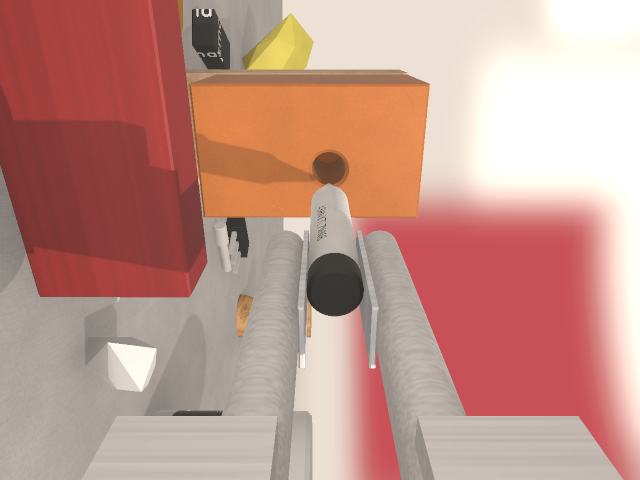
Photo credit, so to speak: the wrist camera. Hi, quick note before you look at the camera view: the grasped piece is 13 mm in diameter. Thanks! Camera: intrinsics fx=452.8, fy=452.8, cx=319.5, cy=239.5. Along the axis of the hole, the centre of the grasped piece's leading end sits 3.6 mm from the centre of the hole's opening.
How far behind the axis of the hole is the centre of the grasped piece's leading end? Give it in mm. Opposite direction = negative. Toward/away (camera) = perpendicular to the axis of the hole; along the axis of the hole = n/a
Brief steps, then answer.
Leading end at (328, 184), hole at (328, 169)
Gap along the axis ≈ 3.6 mm
Pushed straight in, it lands at (328, 181)
Its miss has a component of 11.8 px away from the viewer
Scale that way ≈ 2.35 px/mm
Offset = 11.8 / 2.35 = 5.0 mm
=> 5.0
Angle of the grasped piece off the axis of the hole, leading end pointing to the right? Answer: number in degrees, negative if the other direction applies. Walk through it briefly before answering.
Leading end at (328, 184)
50 mm back along its center line: (331, 228)
If it were straight, that would be at (330, 231)
The difference has a component of 1.1 px to the right
At about 3.26 px/mm, that's 1.1 / 3.26 = 0.3 mm
Its rear end leans asin(0.3 / 50) = 0° that way
=> 0
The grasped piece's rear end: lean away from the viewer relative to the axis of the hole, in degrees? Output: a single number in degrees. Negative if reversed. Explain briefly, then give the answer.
Leading end at (328, 184)
50 mm back along its center line: (331, 228)
If it were straight, that would be at (330, 231)
The difference has a component of 3.0 px toward the viewer
At about 3.01 px/mm, that's 3.0 / 3.01 = 1.0 mm
Its rear end leans asin(1.0 / 50) = 1° that way, so its leading end points away from the viewer
=> -1
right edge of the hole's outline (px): (345, 168)
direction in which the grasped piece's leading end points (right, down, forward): [0.00, -0.39, 0.92]
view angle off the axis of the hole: 15 degrees
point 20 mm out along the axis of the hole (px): (329, 183)
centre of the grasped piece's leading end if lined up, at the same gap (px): (328, 172)
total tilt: 1 degree
